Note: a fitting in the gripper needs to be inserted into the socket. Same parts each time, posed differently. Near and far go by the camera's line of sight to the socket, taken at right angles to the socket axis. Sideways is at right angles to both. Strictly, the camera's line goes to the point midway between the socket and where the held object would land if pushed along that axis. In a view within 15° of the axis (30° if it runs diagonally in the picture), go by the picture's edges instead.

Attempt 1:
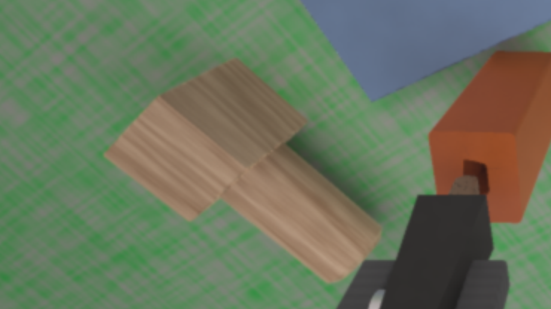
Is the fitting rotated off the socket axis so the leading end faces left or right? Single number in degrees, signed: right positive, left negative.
-5
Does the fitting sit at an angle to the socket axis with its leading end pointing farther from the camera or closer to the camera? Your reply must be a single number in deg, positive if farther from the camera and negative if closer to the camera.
-2
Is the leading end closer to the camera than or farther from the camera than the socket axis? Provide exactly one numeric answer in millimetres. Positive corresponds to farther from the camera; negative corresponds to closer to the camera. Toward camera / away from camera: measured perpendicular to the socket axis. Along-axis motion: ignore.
+1.5
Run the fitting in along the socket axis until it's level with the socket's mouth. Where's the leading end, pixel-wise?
(472, 183)
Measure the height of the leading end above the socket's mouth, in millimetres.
0.4 mm

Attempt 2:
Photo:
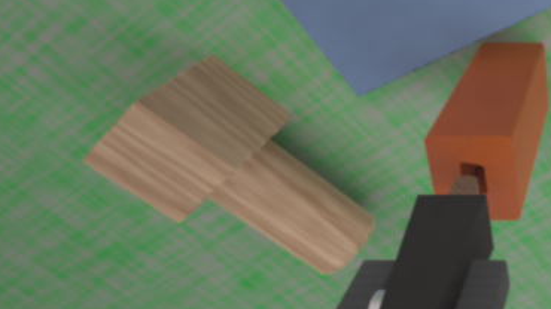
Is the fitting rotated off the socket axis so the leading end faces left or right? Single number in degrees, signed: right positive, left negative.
0
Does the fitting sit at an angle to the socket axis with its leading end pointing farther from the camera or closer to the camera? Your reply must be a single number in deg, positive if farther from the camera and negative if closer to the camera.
0
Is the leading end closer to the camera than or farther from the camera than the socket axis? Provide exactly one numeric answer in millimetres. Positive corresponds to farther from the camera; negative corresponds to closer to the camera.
0.0
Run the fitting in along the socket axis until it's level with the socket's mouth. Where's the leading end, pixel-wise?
(474, 180)
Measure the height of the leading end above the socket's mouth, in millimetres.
1.4 mm

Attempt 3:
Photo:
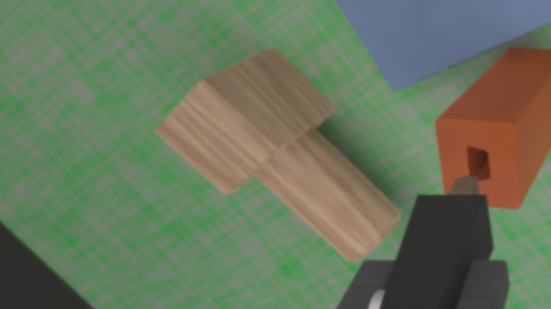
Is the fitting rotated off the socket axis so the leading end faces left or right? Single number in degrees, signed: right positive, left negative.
-9
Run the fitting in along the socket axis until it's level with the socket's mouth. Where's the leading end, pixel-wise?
(485, 166)
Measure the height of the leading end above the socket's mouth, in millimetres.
7.7 mm
